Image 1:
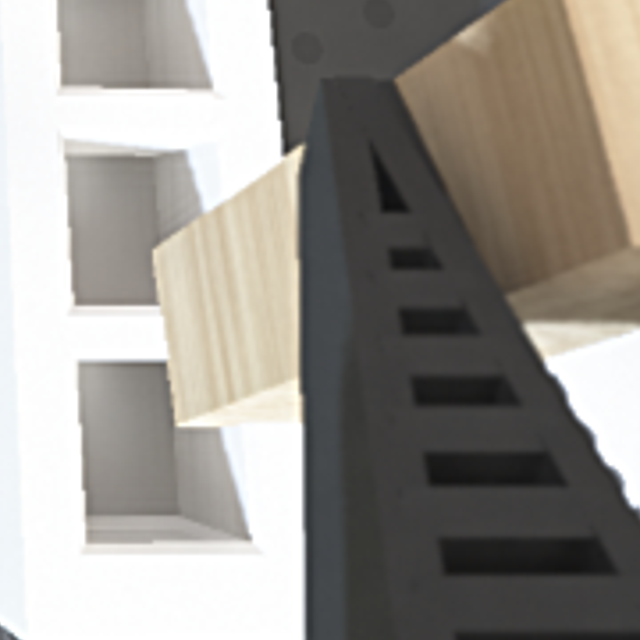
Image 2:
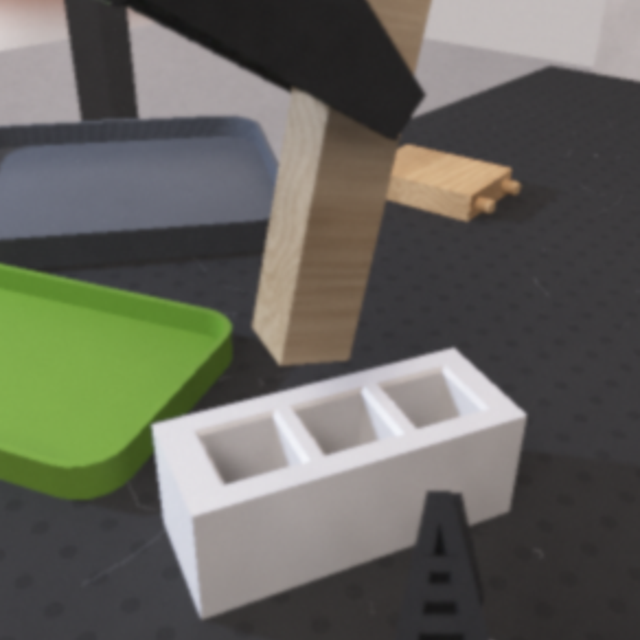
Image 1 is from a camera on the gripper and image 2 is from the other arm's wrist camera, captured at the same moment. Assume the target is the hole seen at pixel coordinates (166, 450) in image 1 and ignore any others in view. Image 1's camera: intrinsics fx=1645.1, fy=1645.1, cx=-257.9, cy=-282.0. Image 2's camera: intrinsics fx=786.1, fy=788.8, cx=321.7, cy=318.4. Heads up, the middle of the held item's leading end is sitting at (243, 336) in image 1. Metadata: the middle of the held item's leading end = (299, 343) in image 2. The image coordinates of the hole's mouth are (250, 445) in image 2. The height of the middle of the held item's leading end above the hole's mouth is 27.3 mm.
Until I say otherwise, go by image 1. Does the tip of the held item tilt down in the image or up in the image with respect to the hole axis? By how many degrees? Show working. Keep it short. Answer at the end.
Tip at (243, 336)
50 mm back along its center line: (465, 228)
If it were straight, that would be at (481, 348)
The difference has a component of 118.9 px up in the image
At about 13.04 px/mm, that's 118.9 / 13.04 = 9.1 mm
Its back end leans asin(9.1 / 50) = 10° that way, so its tip points down in the image
Answer: 10° down

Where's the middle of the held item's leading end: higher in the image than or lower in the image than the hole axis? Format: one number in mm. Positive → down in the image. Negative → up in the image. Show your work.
Tip at (243, 336), hole at (166, 450)
Gap along the axis ≈ 27.3 mm
Pushed straight in, it lands at (160, 331)
Its miss has a component of 117.2 px up in the image
Scale that way ≈ 8.78 px/mm
Offset = 117.2 / 8.78 = 13.3 mm
Answer: -13.3

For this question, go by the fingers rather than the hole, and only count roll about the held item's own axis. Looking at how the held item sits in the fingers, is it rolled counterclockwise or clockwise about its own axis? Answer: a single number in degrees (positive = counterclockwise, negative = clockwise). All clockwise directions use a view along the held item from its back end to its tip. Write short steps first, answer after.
Across its tip, its midline runs from (230, 251) to (258, 425)
Square in the fingers, that would run from (231, 251) to (256, 425)
So it's rolled about 1° counterclockwise
Answer: 1
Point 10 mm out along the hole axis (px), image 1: (194, 458)
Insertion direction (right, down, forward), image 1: [-0.09, 0.33, 0.94]
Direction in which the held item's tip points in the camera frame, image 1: [-0.10, 0.50, 0.86]
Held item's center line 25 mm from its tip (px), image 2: (318, 248)
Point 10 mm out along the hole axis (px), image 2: (249, 413)
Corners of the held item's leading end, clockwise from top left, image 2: (252, 327), (317, 323), (348, 360), (280, 365)
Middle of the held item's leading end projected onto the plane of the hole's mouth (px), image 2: (299, 432)

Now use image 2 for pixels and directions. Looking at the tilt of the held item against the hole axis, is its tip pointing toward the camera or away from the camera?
Toward
